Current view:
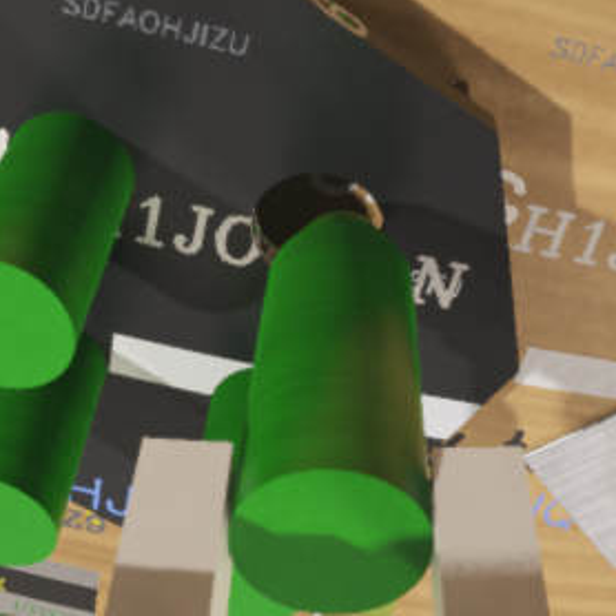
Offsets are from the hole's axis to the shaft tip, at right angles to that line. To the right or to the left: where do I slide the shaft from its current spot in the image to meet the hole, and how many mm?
To the left, 3.8 mm
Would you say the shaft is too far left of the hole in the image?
No
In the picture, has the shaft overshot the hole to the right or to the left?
It has overshot to the right.
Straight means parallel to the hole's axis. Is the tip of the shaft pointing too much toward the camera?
No
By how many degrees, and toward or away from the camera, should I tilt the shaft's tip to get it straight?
7 degrees, toward the camera.
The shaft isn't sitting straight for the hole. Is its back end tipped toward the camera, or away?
Toward
